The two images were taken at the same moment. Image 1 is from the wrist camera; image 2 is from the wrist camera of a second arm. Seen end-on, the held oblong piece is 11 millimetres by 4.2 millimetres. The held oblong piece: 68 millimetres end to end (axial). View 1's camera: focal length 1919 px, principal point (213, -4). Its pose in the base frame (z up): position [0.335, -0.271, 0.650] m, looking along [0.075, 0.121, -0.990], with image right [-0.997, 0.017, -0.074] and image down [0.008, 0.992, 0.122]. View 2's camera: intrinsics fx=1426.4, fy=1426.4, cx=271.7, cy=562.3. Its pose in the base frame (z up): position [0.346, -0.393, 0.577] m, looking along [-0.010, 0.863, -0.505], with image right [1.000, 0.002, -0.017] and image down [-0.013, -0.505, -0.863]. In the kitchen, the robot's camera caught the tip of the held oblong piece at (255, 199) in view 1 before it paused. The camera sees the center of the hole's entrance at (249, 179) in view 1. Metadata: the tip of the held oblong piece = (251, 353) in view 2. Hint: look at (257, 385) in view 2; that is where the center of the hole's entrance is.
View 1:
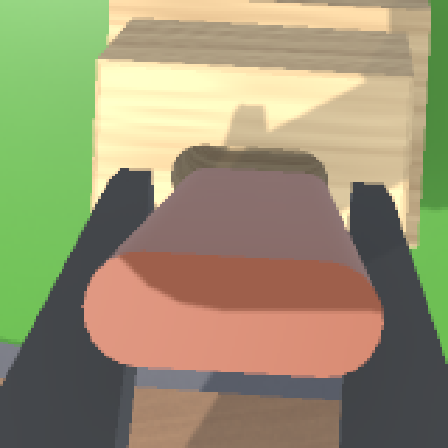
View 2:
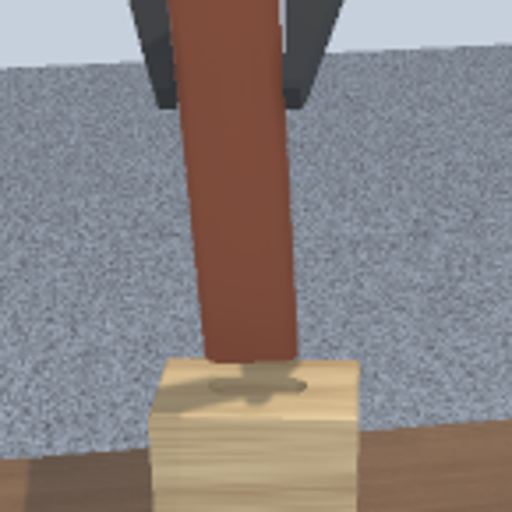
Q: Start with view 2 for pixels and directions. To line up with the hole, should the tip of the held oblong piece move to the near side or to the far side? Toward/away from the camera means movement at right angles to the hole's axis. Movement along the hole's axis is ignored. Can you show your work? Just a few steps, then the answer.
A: View 2: tip at (251, 353), hole at (257, 385)
View 1: tip at (255, 199), hole at (249, 179)
Let g be the gap along the axis, d the offset away from view 2's camera, and s the offset to the right in view 2
s ≈ -0.6 mm
In view 2 it looks 3.7 mm out along the axis: 0.92 g + 0.39 d = 3.7
In view 1 it looks 1.3 mm out along the axis: 0.22 g + 0.94 d + 0.27 s = 1.3
Solving: g = 3.7 mm, d = 0.7 mm
Answer: near side
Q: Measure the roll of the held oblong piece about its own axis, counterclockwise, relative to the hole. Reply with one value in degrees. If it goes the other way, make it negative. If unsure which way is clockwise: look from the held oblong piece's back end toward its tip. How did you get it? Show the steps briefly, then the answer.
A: Across its tip, its midline runs from (204, 354) to (298, 352)
Matched to the hole, that would run from (204, 354) to (298, 352)
So it's rolled about 0°
Answer: 0
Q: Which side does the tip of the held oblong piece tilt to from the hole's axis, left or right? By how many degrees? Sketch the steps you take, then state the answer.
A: Tip at (251, 353)
30 mm back along its center line: (231, 97)
If it were straight, that would be at (244, 82)
The difference has a component of 13.3 px left
At about 9.75 px/mm, that's 13.3 / 9.75 = 1.4 mm
Its back end leans asin(1.4 / 30) = 3° that way, so its tip points right
Answer: right, 3°
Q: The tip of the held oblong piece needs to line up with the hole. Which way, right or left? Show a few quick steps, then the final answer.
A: Tip at (251, 353), hole at (257, 385)
Gap along the axis ≈ 3.8 mm
Pushed straight in, it lands at (252, 383)
Its miss has a component of 5.4 px left
Scale that way ≈ 8.64 px/mm
Offset = 5.4 / 8.64 = 0.6 mm
Answer: right
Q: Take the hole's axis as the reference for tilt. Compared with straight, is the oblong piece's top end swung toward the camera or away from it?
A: The top end is swung toward the camera.
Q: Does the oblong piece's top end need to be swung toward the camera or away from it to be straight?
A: The top end needs to be swung away from the camera.
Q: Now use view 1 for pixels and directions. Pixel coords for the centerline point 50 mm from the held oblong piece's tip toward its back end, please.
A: (241, 267)
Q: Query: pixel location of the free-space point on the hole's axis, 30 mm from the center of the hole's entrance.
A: (220, 291)
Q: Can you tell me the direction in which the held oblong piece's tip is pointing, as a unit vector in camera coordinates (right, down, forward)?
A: [0.03, 0.04, 1.00]
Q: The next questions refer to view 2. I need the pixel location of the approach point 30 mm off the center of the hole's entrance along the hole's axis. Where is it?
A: (251, 121)
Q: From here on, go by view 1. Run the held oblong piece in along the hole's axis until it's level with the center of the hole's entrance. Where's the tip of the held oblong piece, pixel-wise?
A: (258, 187)
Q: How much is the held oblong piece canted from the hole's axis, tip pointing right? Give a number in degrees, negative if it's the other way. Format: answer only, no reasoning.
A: -2
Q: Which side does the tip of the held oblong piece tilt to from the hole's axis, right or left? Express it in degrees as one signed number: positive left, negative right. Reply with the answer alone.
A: 2
